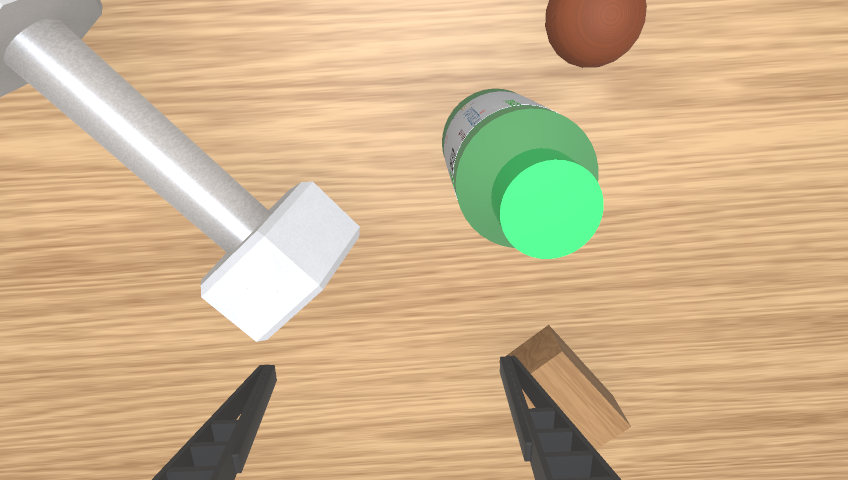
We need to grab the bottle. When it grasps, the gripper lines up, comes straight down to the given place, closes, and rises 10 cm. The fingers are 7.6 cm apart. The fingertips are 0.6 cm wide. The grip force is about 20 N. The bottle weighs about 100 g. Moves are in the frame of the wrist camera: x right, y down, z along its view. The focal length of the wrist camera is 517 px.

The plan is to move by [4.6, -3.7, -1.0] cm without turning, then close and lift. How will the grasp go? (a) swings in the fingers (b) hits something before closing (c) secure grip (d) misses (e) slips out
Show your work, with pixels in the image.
Open fingertips: [409, 264] and [646, 256]
Their height above the table: 8.2 cm
Way in: clear.
Between the pads: nothing. They close 0.4 cm to the side of it.
Answer: d

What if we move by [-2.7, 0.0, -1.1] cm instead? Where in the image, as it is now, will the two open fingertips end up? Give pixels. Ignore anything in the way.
[180, 380] and [419, 372]

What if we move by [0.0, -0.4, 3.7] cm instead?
[301, 340] and [485, 334]
